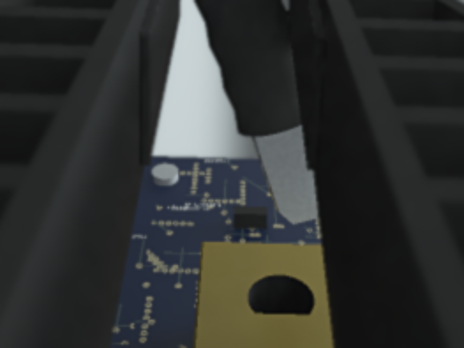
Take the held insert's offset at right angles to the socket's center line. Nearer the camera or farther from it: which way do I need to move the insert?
Nearer the camera.
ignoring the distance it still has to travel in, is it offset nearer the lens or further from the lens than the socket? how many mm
further from the lens, 6 mm
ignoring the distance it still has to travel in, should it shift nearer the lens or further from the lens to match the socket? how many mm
nearer the lens, 6 mm
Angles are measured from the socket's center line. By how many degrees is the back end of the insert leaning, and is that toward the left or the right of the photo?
19°, toward the left.
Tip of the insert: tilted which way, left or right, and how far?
19° to the right
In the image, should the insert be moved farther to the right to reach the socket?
No
